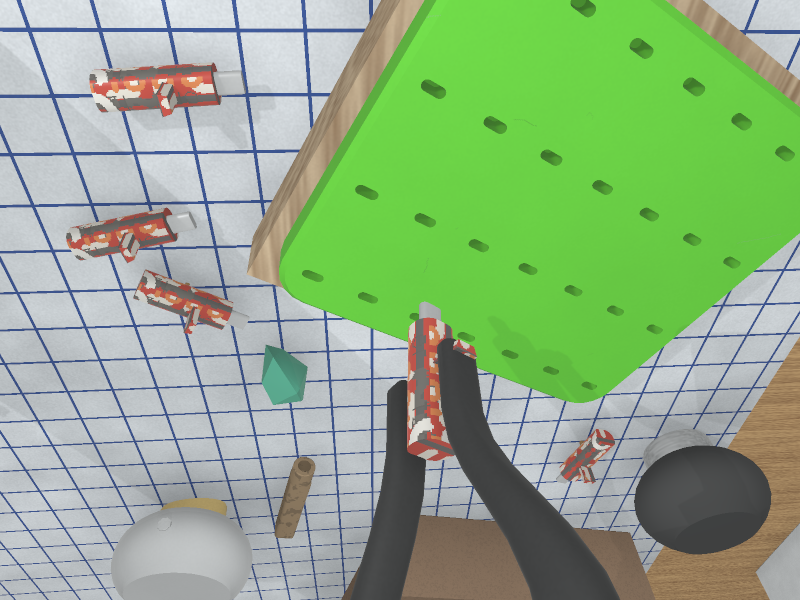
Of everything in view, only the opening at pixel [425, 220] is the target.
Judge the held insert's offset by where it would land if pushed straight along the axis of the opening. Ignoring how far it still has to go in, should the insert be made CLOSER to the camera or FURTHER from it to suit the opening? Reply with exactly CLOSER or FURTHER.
CLOSER
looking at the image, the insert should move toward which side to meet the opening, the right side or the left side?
the right side
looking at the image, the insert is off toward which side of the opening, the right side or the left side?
the left side
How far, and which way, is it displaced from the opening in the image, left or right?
2.7 mm left
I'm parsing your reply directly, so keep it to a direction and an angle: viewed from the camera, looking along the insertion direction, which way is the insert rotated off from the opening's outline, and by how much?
clockwise 6°
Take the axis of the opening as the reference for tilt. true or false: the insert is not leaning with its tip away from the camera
true
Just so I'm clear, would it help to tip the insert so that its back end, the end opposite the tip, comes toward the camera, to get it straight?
Yes
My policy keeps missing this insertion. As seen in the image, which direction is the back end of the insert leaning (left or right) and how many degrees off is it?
Left, 7 degrees
